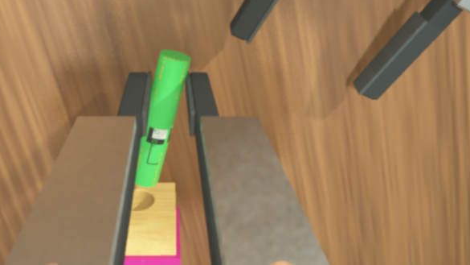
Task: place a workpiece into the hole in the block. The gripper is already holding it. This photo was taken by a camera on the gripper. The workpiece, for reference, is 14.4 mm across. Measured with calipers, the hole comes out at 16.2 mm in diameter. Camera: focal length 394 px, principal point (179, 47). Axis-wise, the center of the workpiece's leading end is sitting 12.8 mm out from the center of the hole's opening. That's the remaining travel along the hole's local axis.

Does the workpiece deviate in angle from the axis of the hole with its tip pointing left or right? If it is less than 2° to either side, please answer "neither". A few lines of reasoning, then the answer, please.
Tip at (143, 177)
50 mm back along its center line: (167, 88)
If it were straight, that would be at (142, 84)
The difference has a component of 24.6 px right
At about 2.14 px/mm, that's 24.6 / 2.14 = 11.5 mm
Its tail end leans asin(11.5 / 50) = 13° that way, so its tip points left
Answer: Left
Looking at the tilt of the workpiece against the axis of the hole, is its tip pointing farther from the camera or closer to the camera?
Farther
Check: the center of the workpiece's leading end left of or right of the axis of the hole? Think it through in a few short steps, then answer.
Tip at (143, 177), hole at (138, 199)
Gap along the axis ≈ 12.8 mm
Pushed straight in, it lands at (144, 199)
Its miss has a component of 6.1 px right
Scale that way ≈ 1.97 px/mm
Offset = 6.1 / 1.97 = 3.1 mm
Answer: Right
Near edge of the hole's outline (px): (138, 210)
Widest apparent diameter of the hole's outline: 32 px
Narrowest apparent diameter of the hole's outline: 20 px
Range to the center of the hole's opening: 21.7 cm
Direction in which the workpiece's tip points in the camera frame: [-0.24, 0.93, 0.28]
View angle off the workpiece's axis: 55°
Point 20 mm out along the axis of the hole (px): (137, 165)
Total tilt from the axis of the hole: 13°
